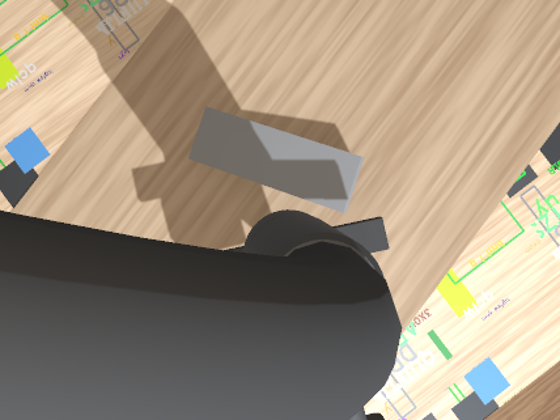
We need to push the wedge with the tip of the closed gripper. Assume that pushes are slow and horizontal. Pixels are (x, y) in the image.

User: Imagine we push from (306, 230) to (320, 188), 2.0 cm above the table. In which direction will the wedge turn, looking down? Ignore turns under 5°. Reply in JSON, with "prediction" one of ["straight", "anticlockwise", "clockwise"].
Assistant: {"prediction": "anticlockwise"}
